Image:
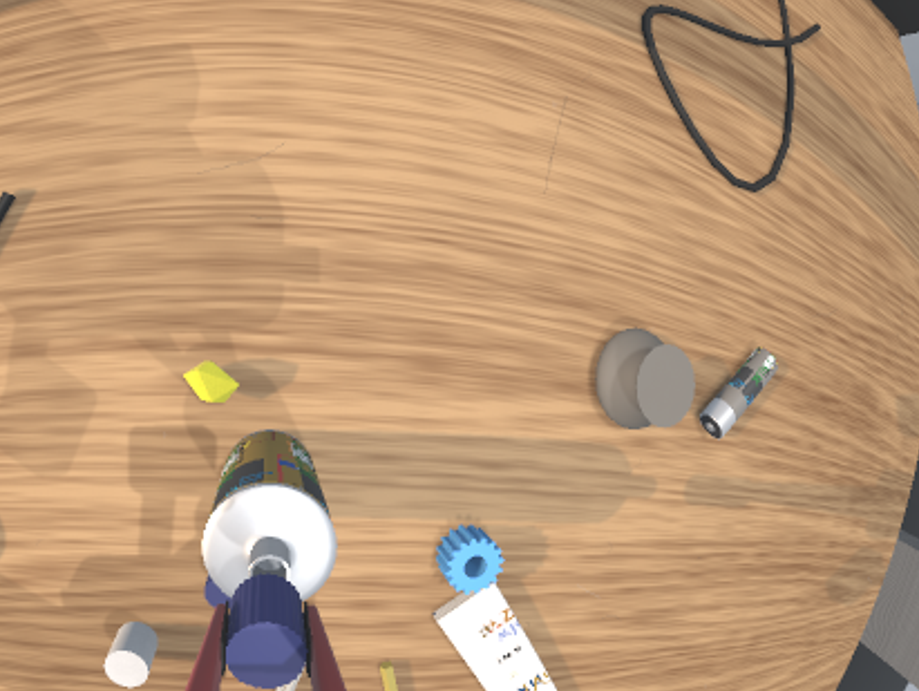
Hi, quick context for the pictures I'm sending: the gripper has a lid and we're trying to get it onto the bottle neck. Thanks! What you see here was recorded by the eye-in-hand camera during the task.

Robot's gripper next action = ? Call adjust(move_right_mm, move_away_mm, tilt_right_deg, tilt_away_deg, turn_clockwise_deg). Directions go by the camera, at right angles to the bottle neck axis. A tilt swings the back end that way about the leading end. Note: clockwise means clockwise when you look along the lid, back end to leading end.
adjust(0.9, 0.4, 0, 0, 0)
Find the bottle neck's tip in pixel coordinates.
[269, 574]
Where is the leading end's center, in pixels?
[266, 605]
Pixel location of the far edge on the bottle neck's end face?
[269, 593]
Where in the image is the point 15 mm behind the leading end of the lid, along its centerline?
[266, 638]
